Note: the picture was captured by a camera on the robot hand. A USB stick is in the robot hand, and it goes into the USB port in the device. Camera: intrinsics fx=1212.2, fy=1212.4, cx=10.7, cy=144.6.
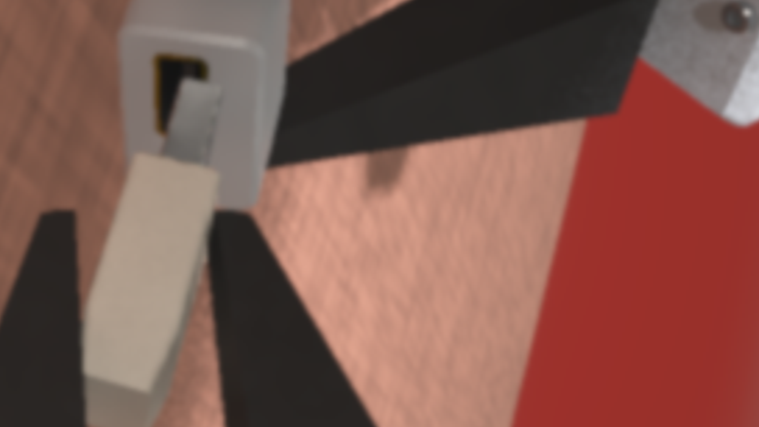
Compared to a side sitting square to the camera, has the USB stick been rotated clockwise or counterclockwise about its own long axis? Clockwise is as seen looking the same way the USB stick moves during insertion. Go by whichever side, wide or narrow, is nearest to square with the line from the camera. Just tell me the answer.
counterclockwise
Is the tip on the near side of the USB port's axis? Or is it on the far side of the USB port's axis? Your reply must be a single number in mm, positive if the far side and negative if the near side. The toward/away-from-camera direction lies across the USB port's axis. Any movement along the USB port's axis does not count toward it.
-2
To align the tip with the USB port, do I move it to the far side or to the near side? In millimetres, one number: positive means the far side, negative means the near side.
2
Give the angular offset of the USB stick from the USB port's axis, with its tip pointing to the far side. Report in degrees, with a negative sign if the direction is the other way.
-8
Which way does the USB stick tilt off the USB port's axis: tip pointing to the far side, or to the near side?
near side
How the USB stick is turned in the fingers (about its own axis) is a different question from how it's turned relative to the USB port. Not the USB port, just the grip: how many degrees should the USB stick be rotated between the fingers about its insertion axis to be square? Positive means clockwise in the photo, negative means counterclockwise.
3°
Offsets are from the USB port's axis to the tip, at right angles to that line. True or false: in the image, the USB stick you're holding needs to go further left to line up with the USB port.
True
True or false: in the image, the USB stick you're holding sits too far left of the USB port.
False
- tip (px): (199, 112)
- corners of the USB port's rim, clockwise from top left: (158, 55), (203, 61), (202, 138), (160, 132)
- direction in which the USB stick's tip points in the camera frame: [0.31, -0.81, 0.50]
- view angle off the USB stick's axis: 55 deg
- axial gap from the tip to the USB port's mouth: 3 mm
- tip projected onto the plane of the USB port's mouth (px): (204, 93)
